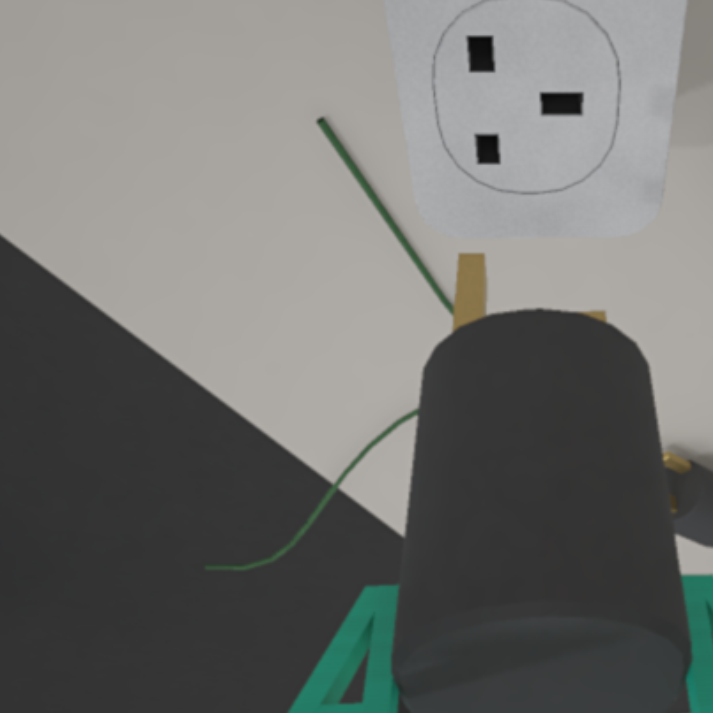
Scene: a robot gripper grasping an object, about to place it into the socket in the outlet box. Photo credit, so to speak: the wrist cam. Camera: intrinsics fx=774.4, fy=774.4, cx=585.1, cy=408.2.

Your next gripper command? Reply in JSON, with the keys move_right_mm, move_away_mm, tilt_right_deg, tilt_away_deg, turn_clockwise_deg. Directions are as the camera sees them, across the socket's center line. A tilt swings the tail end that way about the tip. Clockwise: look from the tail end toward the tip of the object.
{"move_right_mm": -0.7, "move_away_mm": -2.0, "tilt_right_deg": 0, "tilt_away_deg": 0, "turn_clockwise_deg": 0}

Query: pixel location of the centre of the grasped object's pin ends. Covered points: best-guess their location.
(536, 318)

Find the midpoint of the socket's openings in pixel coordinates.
(527, 104)

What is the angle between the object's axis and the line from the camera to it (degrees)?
43 deg

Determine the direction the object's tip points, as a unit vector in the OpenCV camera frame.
[-0.06, -0.76, 0.65]

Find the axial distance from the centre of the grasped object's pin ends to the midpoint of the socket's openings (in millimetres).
67.5 mm

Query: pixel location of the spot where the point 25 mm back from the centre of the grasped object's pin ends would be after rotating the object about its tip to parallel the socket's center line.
(538, 435)

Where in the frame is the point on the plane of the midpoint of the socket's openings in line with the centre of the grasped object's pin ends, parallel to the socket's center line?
(531, 112)
